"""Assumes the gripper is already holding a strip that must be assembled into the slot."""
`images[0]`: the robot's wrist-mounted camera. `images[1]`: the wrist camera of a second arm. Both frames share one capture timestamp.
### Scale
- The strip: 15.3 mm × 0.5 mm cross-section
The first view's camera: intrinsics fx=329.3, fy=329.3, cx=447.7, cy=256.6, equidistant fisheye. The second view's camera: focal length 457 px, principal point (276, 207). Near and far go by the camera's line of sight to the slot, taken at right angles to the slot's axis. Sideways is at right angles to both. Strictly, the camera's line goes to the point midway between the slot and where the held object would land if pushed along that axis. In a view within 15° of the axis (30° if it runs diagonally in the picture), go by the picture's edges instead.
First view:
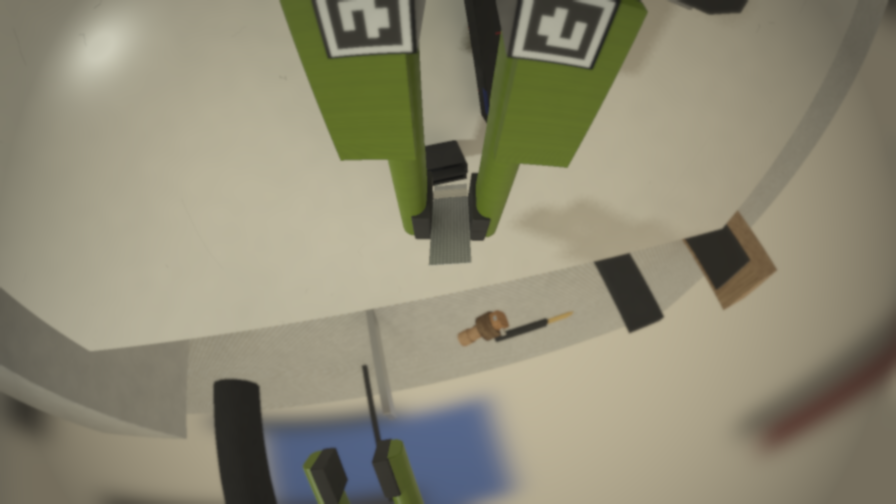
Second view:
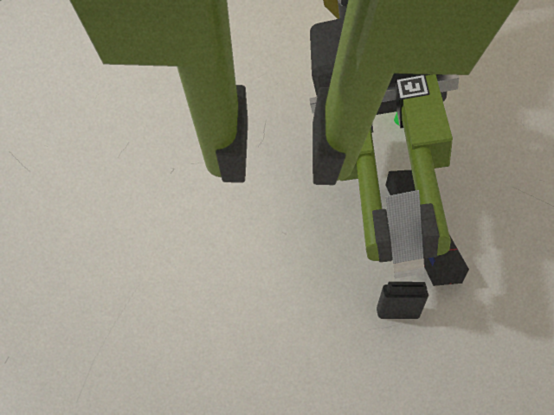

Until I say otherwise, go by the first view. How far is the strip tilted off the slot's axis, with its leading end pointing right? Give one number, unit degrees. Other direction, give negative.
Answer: 11
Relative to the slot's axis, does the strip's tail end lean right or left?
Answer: left
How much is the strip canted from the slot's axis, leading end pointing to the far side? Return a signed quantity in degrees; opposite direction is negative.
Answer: 14
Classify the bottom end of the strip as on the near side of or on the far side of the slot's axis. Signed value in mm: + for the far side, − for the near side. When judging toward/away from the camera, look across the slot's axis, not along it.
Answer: -1.6
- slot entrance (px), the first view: (447, 179)
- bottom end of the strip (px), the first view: (450, 185)
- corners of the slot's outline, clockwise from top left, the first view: (431, 181), (463, 174), (463, 177), (431, 184)
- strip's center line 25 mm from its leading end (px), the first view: (450, 218)
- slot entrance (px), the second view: (407, 285)
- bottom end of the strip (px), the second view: (409, 275)
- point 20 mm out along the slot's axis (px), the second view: (416, 260)
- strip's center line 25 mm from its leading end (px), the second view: (406, 237)
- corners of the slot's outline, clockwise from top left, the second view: (391, 284), (422, 284), (423, 286), (392, 286)
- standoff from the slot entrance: 6.0 mm
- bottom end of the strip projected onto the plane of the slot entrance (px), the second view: (406, 282)
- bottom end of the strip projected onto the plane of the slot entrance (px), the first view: (447, 177)
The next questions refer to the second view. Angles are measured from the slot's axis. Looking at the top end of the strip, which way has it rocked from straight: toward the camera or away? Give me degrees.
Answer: Away from the camera, 4°
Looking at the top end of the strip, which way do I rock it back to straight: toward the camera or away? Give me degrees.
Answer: Toward the camera, 4°
